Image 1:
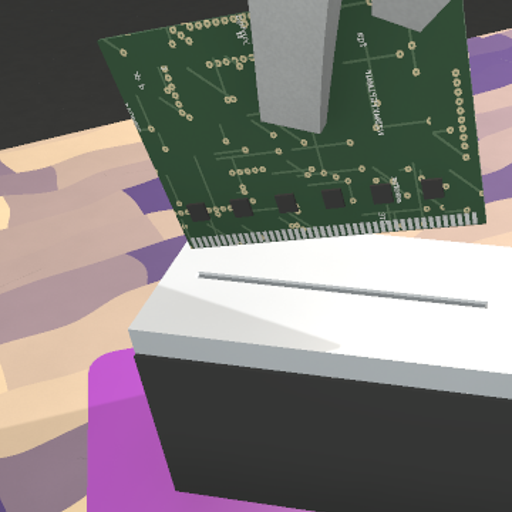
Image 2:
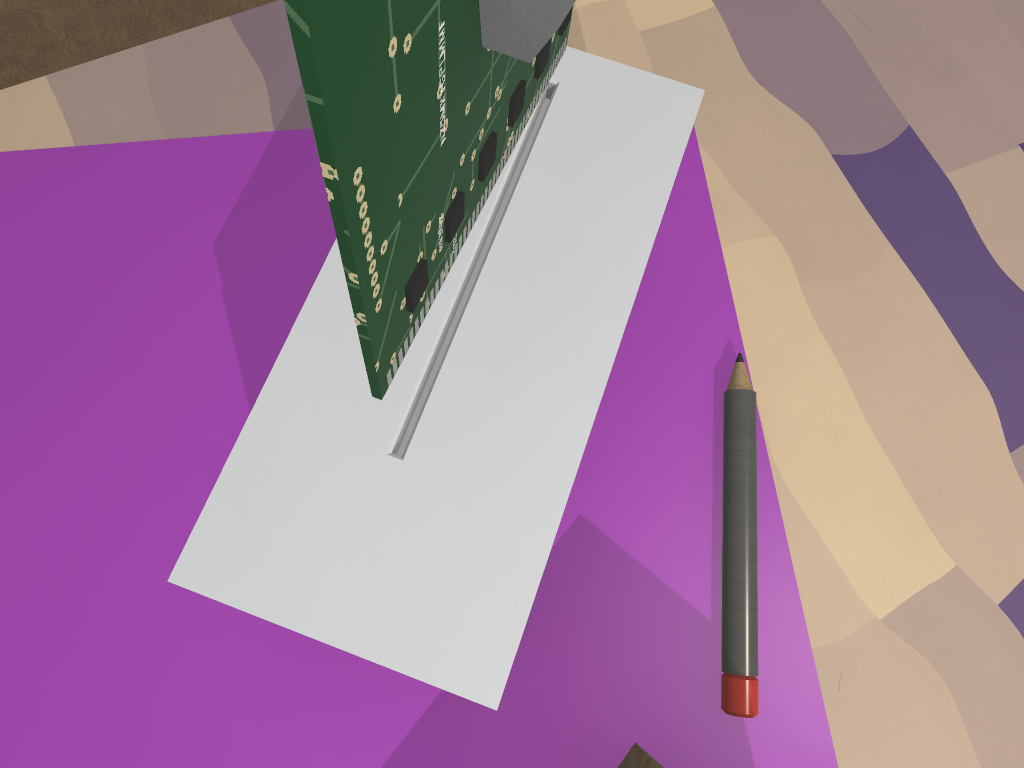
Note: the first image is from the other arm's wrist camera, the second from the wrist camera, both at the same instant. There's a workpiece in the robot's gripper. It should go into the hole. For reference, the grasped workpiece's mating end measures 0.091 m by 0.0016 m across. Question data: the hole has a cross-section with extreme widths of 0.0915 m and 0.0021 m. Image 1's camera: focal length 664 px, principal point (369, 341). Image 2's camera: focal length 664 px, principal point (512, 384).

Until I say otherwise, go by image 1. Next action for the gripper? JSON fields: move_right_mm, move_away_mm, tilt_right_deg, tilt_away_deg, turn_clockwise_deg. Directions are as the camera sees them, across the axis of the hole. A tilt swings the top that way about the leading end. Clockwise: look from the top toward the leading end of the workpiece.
{"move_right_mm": 1.9, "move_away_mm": -0.9, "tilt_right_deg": 12, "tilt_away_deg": -2, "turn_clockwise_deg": -1}
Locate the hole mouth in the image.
(338, 289)
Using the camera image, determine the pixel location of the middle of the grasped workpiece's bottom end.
(330, 236)
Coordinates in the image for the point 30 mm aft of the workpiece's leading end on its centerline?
(302, 140)
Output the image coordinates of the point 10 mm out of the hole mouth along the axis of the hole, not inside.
(337, 262)
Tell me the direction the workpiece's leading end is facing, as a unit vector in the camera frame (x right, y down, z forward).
[0.21, 0.74, 0.64]
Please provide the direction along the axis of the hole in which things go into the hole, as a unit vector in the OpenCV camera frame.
[-0.01, 0.75, 0.66]
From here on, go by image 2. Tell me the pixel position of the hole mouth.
(481, 250)
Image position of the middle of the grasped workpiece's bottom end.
(486, 192)
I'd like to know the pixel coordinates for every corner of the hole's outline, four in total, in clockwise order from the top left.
(545, 85), (553, 88), (404, 447), (394, 443)
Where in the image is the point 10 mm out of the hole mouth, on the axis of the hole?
(480, 226)
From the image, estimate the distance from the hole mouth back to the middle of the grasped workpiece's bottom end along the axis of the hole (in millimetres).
18.9 mm
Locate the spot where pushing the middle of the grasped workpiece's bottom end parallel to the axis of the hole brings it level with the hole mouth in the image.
(486, 243)
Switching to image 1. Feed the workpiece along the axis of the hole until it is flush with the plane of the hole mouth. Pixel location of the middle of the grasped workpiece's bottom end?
(332, 287)
